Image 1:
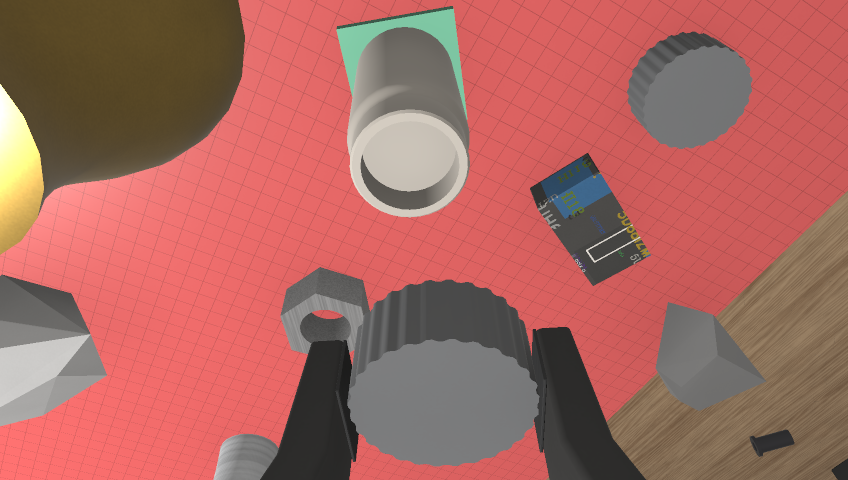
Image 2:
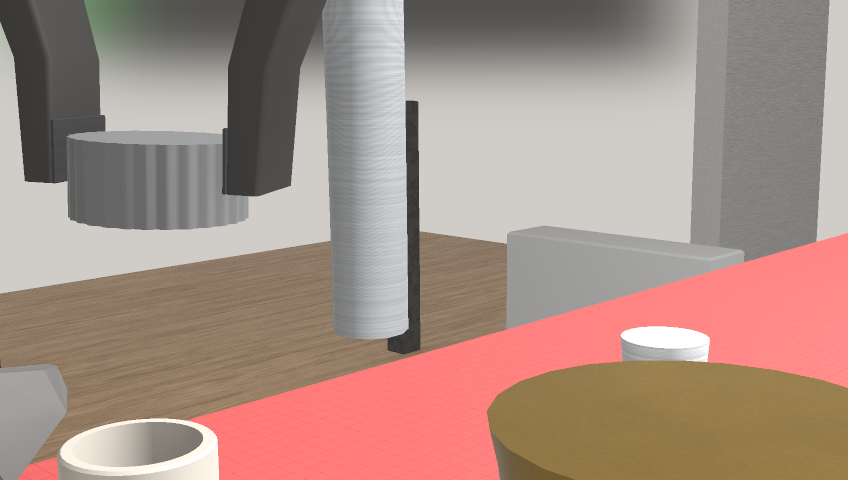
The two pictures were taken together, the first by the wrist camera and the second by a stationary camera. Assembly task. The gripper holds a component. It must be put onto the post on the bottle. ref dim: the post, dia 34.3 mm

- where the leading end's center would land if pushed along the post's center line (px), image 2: (169, 407)
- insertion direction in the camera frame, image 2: [0.01, 0.99, 0.16]
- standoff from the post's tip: 47.4 mm
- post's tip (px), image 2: (138, 443)
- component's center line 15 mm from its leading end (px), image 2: (159, 152)
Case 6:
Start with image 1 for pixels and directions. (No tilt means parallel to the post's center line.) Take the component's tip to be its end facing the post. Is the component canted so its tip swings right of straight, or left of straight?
Right
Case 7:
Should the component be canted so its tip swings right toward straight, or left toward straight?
Left
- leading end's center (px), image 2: (160, 215)
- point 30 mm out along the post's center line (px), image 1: (413, 225)
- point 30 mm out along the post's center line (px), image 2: (131, 311)
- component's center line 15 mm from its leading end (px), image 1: (443, 395)
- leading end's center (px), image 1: (441, 346)
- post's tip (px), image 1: (410, 167)
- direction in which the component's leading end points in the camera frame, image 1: [0.00, -0.57, 0.82]
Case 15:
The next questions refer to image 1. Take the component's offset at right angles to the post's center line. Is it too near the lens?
No
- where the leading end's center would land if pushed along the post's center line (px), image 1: (430, 236)
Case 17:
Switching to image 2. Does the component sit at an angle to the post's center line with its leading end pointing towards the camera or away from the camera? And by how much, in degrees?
away, 1°
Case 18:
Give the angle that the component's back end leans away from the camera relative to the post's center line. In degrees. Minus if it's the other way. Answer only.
-1
